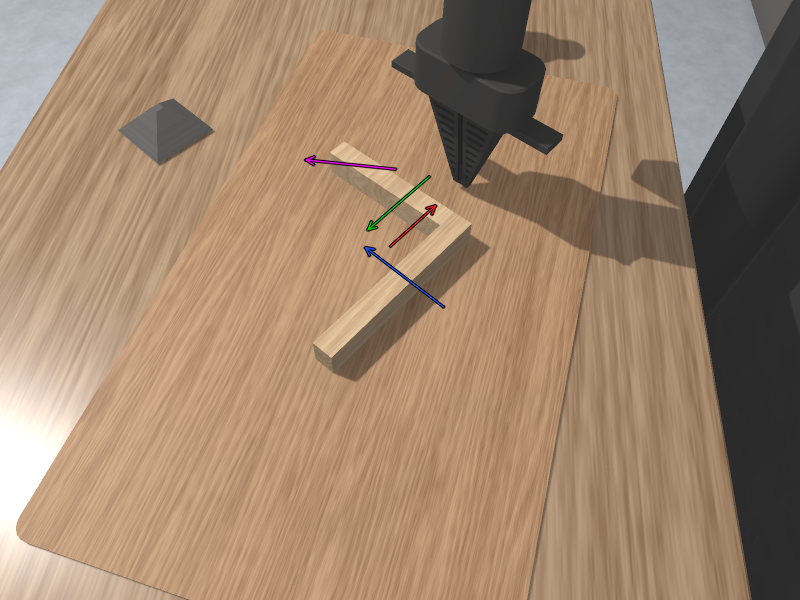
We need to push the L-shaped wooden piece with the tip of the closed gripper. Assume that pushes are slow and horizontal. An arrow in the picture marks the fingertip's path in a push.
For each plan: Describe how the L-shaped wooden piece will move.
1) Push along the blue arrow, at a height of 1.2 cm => It slides, and turns clockwise by about 15° (seen from above).
